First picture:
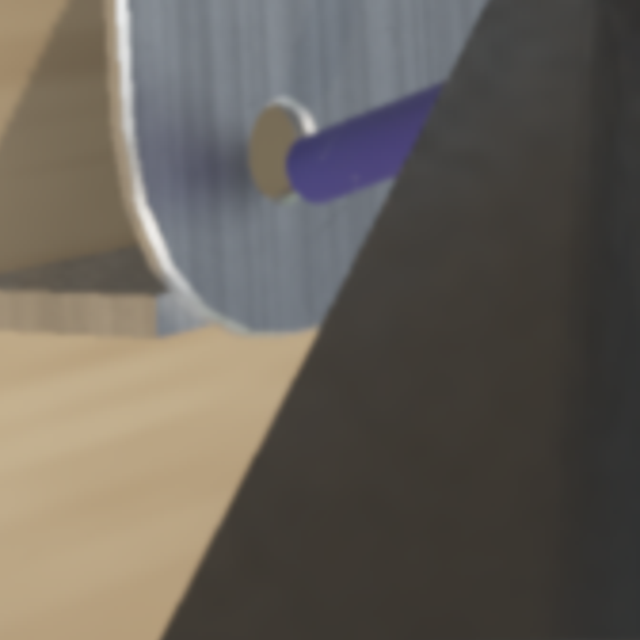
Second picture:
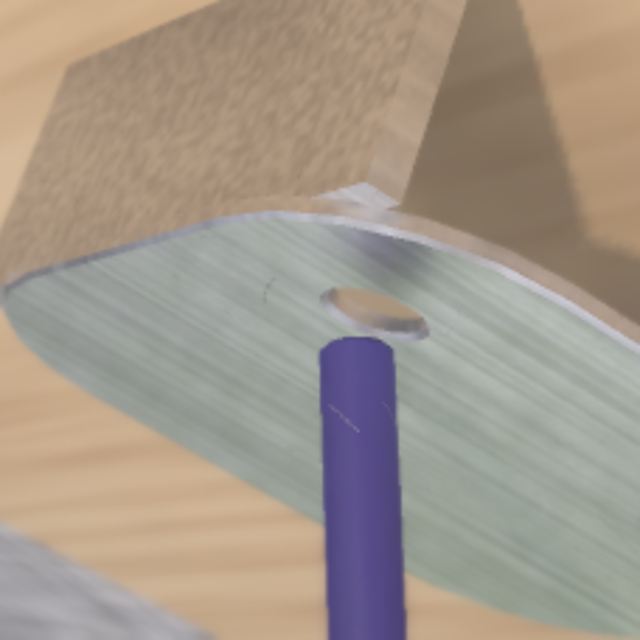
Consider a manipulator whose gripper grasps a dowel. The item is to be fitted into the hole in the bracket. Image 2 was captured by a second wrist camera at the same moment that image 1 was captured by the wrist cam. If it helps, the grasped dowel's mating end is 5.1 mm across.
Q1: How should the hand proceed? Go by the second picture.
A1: Tilt the dowel's rear end 19° to the left, pivoting on its tip. Move the dowel 2 mm away from the viewer. Then push it straight in.
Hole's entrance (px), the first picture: [283, 151]
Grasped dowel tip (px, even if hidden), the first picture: [310, 171]
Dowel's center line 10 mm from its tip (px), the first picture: [397, 137]
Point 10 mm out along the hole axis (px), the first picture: [392, 151]
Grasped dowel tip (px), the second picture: [356, 347]
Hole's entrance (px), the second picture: [374, 314]
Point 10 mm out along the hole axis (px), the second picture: [332, 446]
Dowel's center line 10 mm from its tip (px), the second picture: [361, 490]
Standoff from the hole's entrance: 3 mm
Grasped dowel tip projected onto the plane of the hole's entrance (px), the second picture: [370, 303]
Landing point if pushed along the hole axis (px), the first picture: [274, 171]
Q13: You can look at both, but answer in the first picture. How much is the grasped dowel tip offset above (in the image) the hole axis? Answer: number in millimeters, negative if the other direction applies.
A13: -1
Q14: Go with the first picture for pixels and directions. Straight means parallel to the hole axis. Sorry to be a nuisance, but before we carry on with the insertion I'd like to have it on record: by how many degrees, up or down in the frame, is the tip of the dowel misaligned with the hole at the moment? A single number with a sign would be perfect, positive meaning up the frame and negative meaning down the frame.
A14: -14°
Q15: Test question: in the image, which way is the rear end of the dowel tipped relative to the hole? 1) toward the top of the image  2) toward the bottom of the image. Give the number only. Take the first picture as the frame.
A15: 1
